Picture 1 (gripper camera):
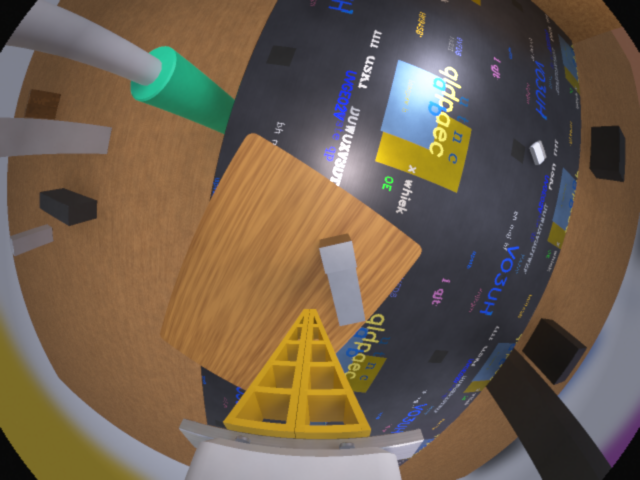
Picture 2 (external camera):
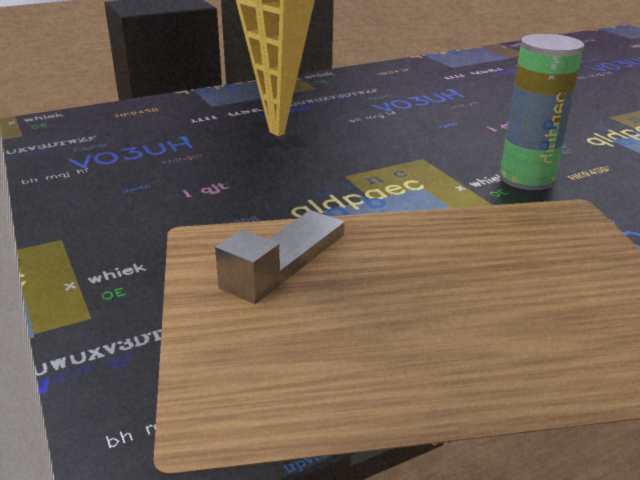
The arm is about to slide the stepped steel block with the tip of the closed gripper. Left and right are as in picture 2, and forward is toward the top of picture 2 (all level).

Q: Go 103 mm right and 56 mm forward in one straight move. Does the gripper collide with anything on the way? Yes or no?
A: No
